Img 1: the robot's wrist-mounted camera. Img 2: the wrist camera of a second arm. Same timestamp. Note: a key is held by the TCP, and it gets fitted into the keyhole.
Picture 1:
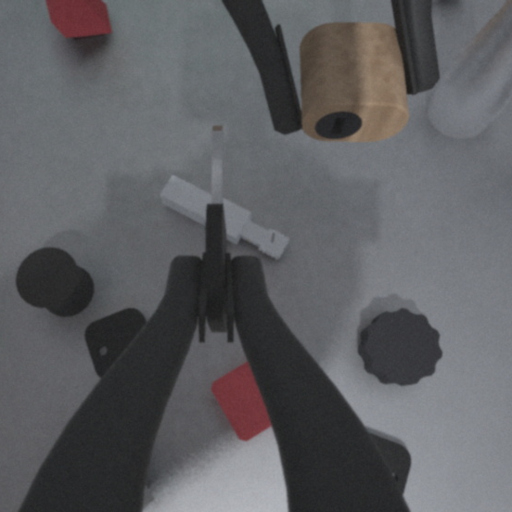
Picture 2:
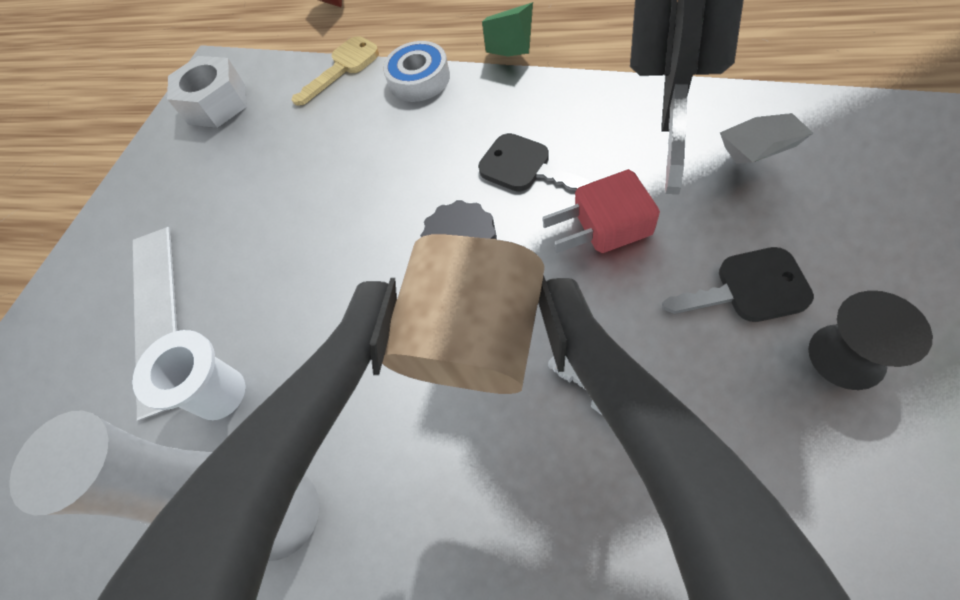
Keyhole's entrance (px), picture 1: [338, 125]
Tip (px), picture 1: [217, 127]
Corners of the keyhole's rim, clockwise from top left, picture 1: [336, 117], [346, 117], [340, 133], [330, 133]
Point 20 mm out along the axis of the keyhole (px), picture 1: [342, 189]
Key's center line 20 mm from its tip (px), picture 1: [217, 202]
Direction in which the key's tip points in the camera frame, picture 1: [0.00, -0.97, 0.26]
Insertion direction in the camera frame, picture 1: [0.02, -0.95, 0.30]
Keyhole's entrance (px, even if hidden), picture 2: [498, 261]
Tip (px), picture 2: [673, 190]
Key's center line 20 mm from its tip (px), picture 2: [677, 111]
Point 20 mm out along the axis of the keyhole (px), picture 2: [515, 186]
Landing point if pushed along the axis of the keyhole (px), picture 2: [669, 240]
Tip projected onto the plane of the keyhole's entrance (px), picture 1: [218, 91]

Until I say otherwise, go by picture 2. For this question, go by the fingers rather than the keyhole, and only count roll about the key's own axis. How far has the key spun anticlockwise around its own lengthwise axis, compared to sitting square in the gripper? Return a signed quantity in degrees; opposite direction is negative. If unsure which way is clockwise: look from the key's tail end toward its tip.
+3.4

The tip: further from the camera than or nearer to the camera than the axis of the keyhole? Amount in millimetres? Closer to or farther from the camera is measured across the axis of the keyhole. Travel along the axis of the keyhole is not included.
17.4 mm nearer

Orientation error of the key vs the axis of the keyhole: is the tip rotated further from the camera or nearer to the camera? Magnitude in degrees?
2.4° nearer

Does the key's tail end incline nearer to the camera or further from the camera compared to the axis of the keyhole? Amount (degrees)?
2.4° further

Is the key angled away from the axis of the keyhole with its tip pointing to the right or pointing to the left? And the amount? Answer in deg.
0.8° right

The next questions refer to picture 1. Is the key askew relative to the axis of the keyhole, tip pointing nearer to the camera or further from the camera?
Nearer

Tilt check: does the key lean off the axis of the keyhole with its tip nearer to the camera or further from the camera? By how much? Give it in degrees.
2.4° nearer
